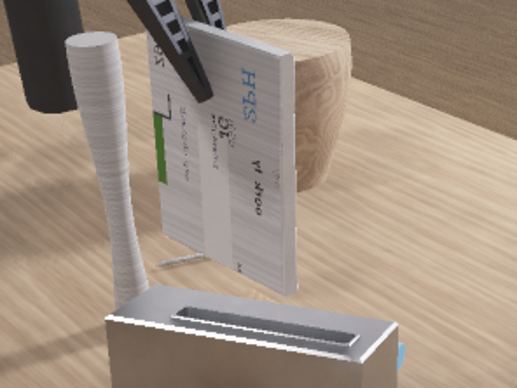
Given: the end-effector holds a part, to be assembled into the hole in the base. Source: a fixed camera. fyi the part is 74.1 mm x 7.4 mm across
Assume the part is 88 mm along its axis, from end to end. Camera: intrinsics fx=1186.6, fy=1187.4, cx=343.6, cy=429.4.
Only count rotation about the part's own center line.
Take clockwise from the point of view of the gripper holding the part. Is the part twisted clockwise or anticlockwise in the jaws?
clockwise
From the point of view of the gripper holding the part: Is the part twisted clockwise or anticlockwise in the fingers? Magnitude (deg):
clockwise, 24 degrees
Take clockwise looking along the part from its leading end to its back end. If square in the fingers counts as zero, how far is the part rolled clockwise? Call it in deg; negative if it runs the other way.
-24
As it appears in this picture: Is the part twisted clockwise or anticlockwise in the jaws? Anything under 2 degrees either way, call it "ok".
clockwise
